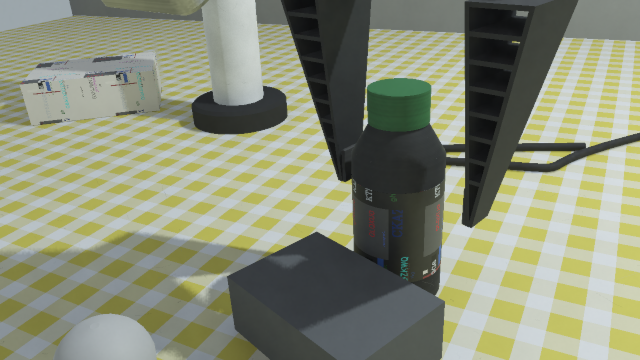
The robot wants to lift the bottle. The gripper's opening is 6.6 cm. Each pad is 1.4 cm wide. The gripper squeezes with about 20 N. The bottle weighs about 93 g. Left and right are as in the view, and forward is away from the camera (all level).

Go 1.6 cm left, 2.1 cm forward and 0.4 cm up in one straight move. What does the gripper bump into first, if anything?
The bottle
